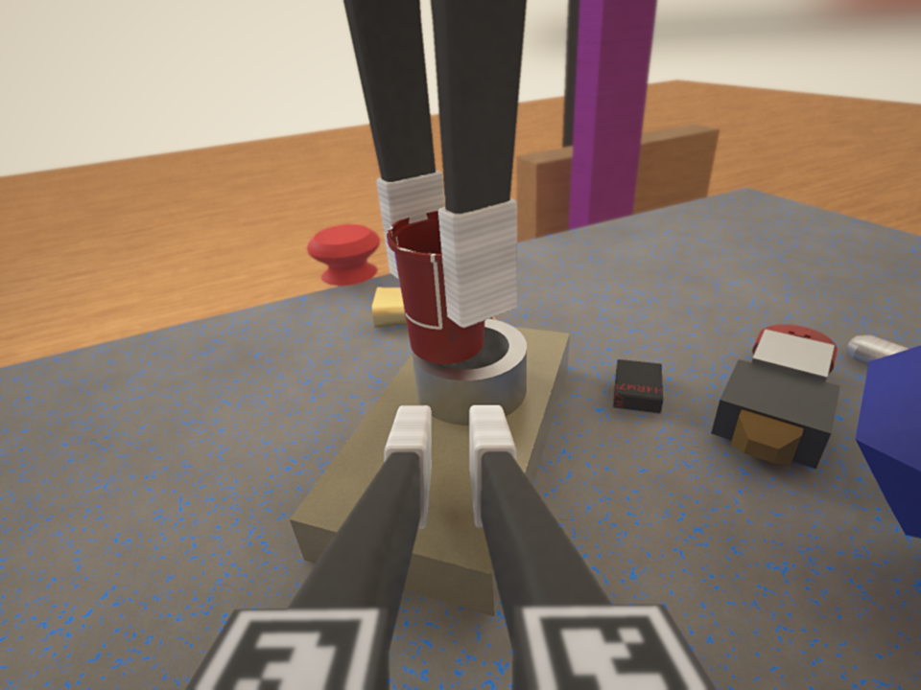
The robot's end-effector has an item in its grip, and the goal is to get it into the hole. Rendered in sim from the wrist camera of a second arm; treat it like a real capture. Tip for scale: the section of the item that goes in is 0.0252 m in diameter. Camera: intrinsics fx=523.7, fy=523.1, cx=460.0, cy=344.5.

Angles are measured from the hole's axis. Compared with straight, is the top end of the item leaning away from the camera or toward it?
Toward
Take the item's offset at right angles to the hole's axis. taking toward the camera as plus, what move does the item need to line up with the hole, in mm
+1 mm
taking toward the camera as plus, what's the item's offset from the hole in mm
-1 mm
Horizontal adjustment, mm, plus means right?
7 mm
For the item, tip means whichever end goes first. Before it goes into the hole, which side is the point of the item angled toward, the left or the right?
It's angled toward the left.
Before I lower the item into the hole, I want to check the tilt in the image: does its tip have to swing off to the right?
Yes
